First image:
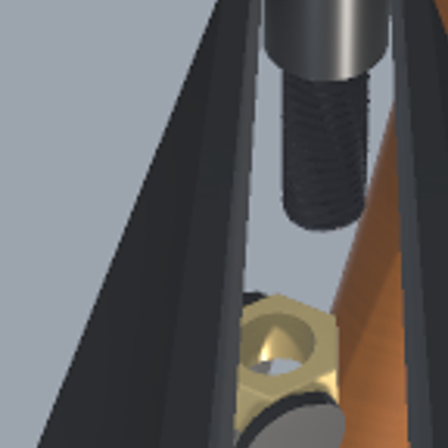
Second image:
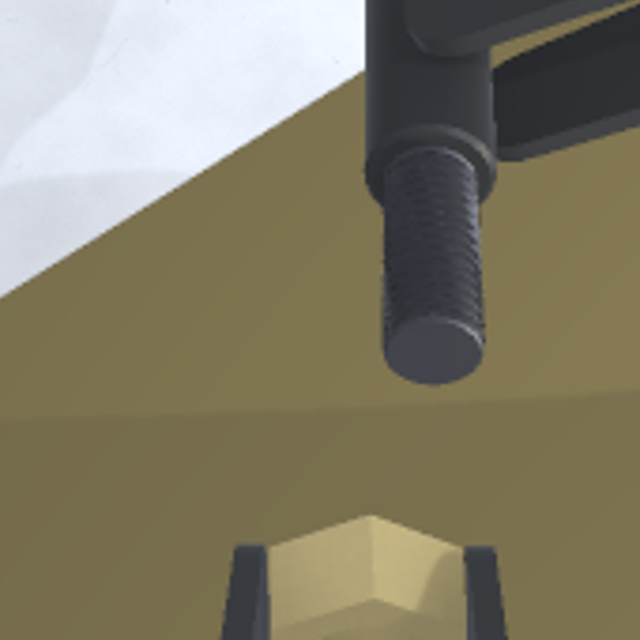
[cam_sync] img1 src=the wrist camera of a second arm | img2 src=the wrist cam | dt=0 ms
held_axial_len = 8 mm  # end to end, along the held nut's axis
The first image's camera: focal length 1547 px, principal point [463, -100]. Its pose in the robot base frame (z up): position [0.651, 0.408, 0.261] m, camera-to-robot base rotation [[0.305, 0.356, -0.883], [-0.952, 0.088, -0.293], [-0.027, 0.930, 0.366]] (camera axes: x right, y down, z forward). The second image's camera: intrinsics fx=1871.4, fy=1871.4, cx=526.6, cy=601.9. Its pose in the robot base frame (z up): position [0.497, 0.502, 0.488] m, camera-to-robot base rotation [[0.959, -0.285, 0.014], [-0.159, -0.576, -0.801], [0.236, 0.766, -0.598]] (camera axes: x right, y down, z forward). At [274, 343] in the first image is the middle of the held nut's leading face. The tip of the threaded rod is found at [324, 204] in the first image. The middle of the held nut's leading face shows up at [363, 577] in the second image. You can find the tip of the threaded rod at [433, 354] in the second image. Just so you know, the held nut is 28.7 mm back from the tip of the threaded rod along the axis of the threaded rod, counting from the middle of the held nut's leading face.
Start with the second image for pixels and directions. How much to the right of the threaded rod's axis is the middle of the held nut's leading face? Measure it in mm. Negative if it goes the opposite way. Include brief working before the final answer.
Leading end at [363, 577], threaded rod at [433, 354]
Gap along the axis ≈ 28.7 mm
Pushed straight on, it lands at [365, 326]
Its miss has a component of 68.4 px left
Scale that way ≈ 10.6 px/mm
Offset = 68.4 / 10.6 = 6.5 mm
Answer: -6.5
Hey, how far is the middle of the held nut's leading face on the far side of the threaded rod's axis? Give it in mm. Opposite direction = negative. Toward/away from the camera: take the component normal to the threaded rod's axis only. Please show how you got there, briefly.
The second image: leading end at [363, 577], threaded rod at [433, 354]
The first image: leading end at [274, 343], threaded rod at [324, 204]
Let g be the gap along the axis, d the offset away from the second image's camera, and s the offset to the right in the second image
s ≈ -6.5 mm
In the second image it looks 18.7 mm out along the axis: 0.74 g + 0.67 d + 0.02 s = 18.7
In the first image it looks 17.6 mm out along the axis: 0.71 g - 0.3 d + 0.63 s = 17.6
Solving: g = 28.9 mm, d = -3.8 mm
Answer: -3.8
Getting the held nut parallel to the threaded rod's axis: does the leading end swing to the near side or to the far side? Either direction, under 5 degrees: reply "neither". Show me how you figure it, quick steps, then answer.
If it were straight, the held nut would be seen about 55° from end-on
It's seen about 55° from end-on
Its back end leans 55 - 55 = 0°
Answer: neither
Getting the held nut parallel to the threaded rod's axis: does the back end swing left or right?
Left
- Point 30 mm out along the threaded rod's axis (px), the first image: [322, 375]
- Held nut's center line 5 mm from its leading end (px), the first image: [275, 370]
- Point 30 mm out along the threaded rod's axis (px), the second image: [438, 614]
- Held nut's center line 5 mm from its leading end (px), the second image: [365, 626]
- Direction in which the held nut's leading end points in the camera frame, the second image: [-0.09, -0.83, 0.56]
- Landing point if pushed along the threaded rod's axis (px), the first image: [272, 179]
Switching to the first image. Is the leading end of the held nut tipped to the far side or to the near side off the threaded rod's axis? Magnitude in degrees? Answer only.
Far side, 2 degrees
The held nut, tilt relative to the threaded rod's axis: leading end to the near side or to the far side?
Far side
